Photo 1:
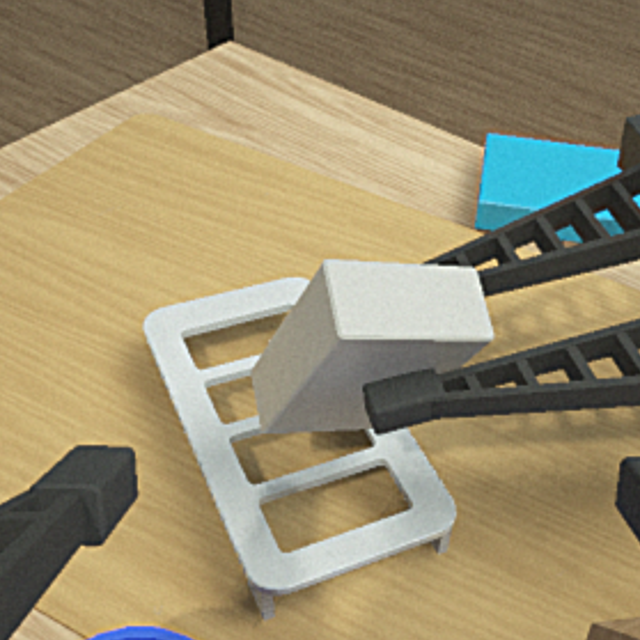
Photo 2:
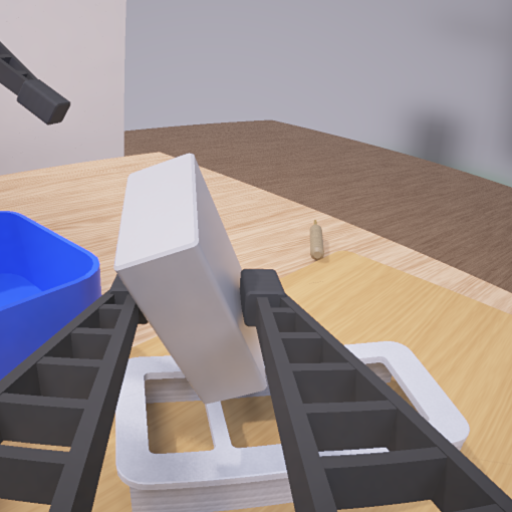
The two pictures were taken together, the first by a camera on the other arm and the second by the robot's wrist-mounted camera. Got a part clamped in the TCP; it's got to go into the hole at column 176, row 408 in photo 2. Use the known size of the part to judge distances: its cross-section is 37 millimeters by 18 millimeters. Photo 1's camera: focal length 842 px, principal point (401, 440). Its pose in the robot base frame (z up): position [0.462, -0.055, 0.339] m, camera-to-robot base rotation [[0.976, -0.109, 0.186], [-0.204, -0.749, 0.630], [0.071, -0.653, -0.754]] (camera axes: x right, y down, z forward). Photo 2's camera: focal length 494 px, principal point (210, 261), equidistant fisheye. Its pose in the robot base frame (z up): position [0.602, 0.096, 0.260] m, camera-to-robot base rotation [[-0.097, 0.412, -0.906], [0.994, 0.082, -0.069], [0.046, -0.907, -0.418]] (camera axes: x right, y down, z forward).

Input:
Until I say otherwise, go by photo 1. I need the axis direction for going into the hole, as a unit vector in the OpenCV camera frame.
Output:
[-0.07, 0.65, 0.75]
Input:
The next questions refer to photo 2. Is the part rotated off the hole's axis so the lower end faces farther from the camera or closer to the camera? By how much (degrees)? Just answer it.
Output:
farther, 17.2°
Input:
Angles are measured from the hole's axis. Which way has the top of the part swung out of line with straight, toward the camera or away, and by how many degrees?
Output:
Toward the camera, 17.2°
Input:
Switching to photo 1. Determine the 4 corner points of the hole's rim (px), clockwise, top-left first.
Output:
(255, 499), (385, 456), (415, 507), (281, 555)
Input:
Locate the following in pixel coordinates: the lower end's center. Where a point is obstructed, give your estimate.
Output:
(323, 399)
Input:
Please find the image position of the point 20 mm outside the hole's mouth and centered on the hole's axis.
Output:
(337, 456)
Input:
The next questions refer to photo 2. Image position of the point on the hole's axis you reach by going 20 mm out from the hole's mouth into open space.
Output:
(177, 358)
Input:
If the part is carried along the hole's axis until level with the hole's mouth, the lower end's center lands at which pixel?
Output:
(224, 410)
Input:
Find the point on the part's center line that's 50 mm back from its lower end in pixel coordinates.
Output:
(160, 210)
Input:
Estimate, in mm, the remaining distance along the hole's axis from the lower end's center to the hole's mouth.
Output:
25.4 mm
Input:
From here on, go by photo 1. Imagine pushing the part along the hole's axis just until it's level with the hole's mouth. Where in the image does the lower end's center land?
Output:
(323, 461)
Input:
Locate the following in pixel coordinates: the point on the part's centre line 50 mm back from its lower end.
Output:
(408, 305)
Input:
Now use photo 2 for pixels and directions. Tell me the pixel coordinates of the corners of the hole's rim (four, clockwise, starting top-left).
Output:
(143, 372), (199, 370), (216, 450), (148, 454)
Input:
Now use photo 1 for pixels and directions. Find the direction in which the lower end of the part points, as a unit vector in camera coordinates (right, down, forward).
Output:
[-0.43, 0.36, 0.83]
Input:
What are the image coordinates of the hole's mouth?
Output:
(336, 503)
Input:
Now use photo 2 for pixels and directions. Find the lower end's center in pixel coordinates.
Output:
(229, 345)
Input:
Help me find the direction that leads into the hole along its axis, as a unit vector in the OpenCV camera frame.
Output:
[-0.05, 0.91, 0.42]
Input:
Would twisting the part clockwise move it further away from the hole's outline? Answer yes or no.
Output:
Yes
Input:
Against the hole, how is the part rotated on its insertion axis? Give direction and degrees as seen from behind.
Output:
Clockwise 7.8°
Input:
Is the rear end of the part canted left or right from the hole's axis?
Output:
left
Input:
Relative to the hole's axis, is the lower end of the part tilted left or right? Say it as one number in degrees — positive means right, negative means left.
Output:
21.6
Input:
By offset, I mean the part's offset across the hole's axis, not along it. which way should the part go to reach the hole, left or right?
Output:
left
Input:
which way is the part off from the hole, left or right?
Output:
right
